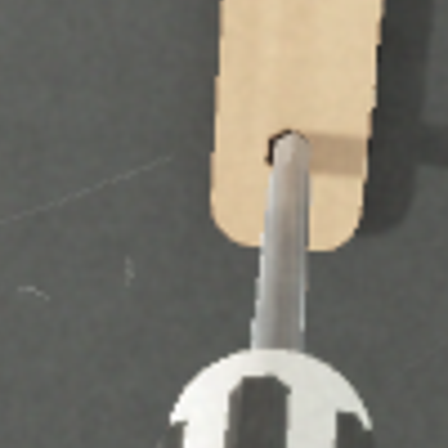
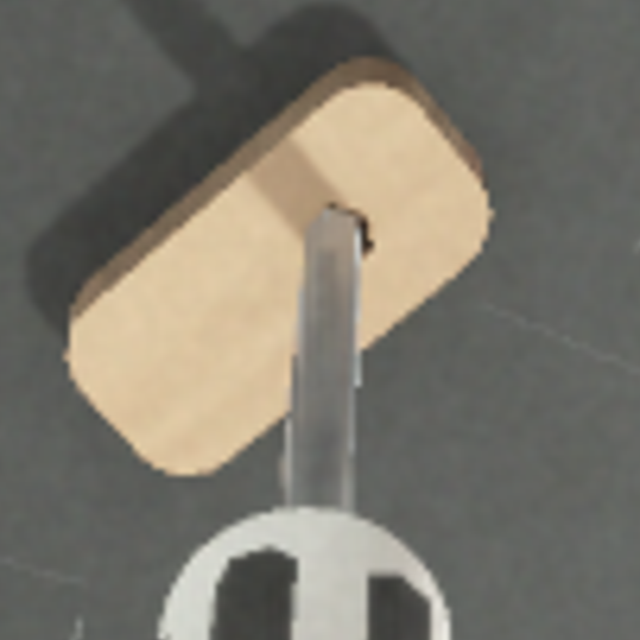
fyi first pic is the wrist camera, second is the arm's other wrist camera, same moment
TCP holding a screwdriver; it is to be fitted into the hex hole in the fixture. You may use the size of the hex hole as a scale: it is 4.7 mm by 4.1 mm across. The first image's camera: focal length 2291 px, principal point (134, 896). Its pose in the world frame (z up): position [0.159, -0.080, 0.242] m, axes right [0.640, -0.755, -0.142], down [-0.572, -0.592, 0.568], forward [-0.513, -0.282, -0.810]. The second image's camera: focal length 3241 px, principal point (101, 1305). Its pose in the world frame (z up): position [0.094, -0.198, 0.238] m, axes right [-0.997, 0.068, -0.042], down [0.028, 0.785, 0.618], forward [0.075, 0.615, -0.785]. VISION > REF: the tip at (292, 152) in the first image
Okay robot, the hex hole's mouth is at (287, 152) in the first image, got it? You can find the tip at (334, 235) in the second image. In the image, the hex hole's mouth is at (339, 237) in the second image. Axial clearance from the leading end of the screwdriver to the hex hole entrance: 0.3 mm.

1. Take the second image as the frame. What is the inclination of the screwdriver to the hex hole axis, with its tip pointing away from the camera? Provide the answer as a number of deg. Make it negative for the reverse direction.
3
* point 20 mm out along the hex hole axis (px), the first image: (269, 216)
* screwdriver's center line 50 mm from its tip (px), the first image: (277, 337)
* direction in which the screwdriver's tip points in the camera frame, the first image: [0.08, -0.58, 0.81]
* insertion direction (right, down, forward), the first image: [0.14, -0.57, 0.81]
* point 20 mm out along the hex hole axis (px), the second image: (344, 344)
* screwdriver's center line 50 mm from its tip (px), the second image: (315, 494)
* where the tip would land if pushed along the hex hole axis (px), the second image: (334, 233)
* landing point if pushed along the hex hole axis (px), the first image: (292, 151)

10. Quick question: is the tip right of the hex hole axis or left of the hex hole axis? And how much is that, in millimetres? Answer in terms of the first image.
right, 0.5 mm
